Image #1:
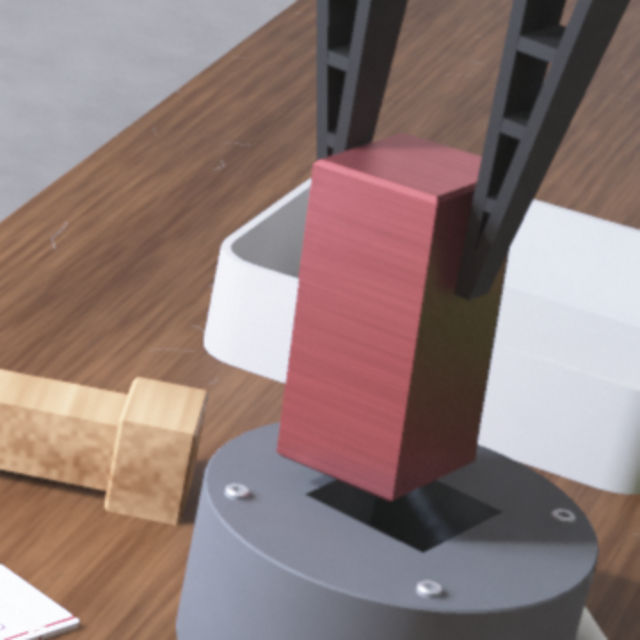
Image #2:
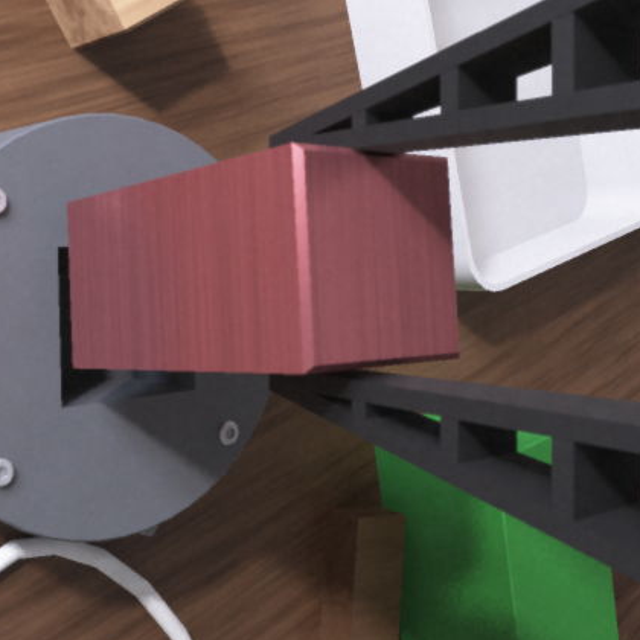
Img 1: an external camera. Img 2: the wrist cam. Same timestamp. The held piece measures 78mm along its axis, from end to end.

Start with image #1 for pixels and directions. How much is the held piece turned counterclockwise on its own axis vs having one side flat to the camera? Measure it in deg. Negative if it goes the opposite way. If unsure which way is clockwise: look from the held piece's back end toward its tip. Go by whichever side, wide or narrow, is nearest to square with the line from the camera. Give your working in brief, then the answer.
Across its tip, its midline runs from (322, 439) to (429, 482)
Square to the camera, that would run from (309, 452) to (441, 469)
So it's rolled about 33° clockwise
Answer: -33
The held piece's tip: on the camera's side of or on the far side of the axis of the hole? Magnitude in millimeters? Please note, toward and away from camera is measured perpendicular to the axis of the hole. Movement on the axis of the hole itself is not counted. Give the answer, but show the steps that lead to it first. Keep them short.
Image #1: tip at (375, 460), hole at (403, 503)
Image #2: tip at (139, 283), hole at (129, 322)
Let g be the gap along the axis, d the offset away from image #1's camera, and s the offset to the right in image #1
s ≈ -9.3 mm
In image #1 it looks 8.8 mm out along the axis: 0.89 g + 0.45 d = 8.8
In image #2 it looks -8.7 mm across the axis (down is positive): -0.61 d + 0.79 s = -8.7
Solving: g = 8.8 mm, d = 2.2 mm
Answer: Far side, 2.2 mm
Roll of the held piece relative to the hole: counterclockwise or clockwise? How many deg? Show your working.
Across its tip, its midline runs from (322, 439) to (429, 482)
Matched to the hole, that would run from (321, 440) to (430, 482)
So it's rolled about 2° clockwise
Answer: Clockwise, 2 degrees
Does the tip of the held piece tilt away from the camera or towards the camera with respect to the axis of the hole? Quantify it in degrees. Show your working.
If it were straight, the held piece would be seen about 64° from end-on
It's seen about 66° from end-on
Its back end leans 66 - 64 = 2° away from the camera, so its tip points towards the camera
Answer: Towards, 2 degrees
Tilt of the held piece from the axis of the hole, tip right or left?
Right
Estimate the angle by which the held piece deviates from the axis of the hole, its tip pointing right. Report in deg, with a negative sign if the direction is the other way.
+4
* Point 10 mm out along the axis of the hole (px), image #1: (412, 468)
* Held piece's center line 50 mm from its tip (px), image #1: (402, 275)
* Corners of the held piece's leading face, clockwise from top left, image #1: (282, 456), (360, 422), (467, 464), (390, 501)
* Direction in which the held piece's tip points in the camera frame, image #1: [-0.03, 0.89, 0.46]
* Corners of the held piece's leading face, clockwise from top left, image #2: (69, 209), (196, 213), (203, 352), (75, 362)
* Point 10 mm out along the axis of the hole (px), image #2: (152, 324)
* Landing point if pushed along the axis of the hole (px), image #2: (119, 282)
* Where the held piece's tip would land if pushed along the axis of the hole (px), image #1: (368, 491)
